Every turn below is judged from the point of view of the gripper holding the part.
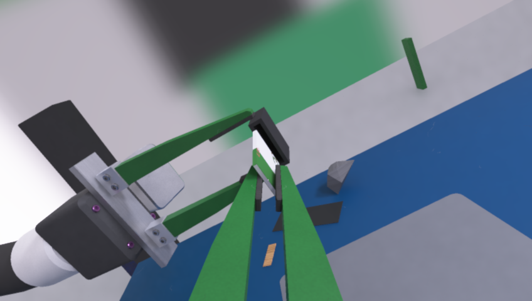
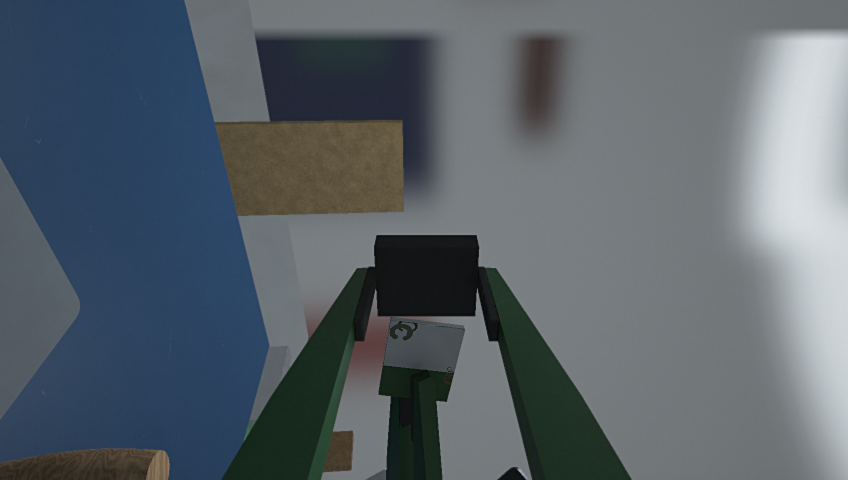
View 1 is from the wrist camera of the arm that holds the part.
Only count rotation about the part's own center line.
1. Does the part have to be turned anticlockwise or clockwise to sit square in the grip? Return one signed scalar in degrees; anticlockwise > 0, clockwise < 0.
-31
